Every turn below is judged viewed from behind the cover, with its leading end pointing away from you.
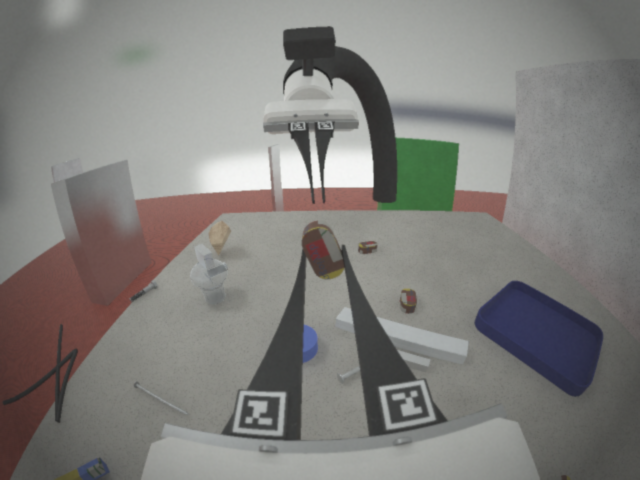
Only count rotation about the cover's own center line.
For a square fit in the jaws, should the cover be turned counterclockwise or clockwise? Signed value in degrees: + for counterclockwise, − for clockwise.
-19.0

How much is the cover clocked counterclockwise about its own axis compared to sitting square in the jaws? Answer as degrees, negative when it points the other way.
+19.0
